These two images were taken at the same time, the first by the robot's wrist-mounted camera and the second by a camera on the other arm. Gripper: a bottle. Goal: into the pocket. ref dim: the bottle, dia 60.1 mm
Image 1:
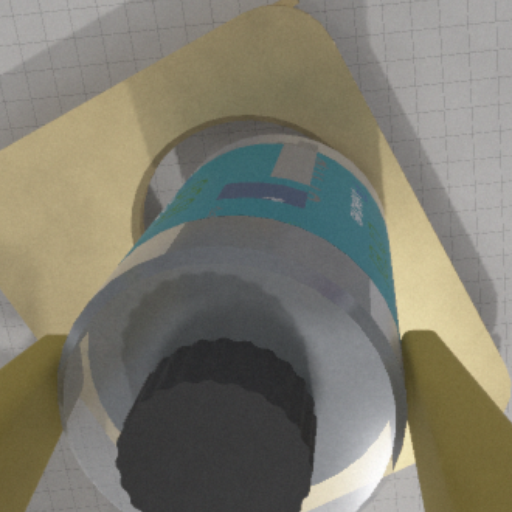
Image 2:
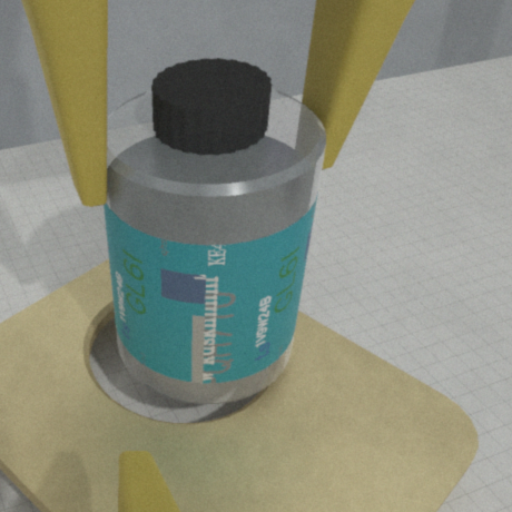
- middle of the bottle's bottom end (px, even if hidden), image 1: (280, 236)
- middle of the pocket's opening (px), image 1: (250, 231)
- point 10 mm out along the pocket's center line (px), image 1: (247, 245)
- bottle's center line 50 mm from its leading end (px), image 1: (254, 324)
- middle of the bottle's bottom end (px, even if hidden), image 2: (203, 339)
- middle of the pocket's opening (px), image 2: (179, 346)
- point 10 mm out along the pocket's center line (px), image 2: (180, 325)
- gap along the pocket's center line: 2.0 mm
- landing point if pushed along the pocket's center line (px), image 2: (202, 343)
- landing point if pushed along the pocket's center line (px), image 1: (280, 233)
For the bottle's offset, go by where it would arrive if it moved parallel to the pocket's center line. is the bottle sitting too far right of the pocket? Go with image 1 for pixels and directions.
yes
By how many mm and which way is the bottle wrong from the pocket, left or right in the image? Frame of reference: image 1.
8.6 mm right
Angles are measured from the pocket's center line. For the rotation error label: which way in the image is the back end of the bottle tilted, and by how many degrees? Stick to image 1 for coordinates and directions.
Left, 4°
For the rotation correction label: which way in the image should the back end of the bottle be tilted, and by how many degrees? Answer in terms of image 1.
Right, 4°
